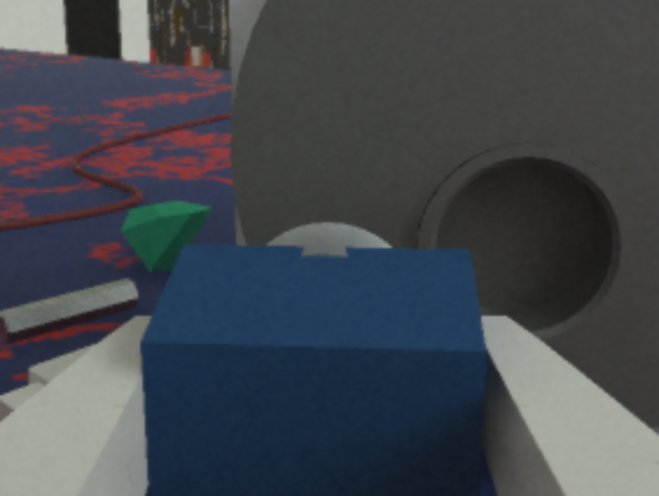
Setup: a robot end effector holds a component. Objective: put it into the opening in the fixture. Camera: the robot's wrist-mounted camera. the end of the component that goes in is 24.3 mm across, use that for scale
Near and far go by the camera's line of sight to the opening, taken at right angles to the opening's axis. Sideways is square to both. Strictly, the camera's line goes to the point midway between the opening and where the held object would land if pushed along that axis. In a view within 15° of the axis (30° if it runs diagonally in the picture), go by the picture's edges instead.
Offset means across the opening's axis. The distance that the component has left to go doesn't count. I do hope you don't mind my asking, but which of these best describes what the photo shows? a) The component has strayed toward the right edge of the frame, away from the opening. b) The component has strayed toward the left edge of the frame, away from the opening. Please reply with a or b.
b
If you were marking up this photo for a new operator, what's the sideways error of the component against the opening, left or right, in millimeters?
Left, 28.1 mm
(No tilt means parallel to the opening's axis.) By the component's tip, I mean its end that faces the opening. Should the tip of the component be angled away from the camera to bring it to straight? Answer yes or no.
yes
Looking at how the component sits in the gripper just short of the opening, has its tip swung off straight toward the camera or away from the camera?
Its tip has swung 1.9° toward the camera.
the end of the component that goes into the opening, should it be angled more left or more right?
left
